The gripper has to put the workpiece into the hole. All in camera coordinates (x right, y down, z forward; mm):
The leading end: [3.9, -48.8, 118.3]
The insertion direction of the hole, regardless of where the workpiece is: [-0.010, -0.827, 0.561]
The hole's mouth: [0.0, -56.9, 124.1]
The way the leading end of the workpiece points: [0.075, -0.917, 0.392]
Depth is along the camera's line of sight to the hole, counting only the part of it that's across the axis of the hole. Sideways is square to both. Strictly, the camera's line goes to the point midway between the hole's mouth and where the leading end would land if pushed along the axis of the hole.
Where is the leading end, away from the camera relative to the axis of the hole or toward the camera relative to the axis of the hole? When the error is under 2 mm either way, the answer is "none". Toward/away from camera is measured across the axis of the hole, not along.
none
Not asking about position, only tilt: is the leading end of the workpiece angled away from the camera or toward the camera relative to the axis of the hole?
toward
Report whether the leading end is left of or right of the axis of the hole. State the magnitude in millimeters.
right, 3.8 mm
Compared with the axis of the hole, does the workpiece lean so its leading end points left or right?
right
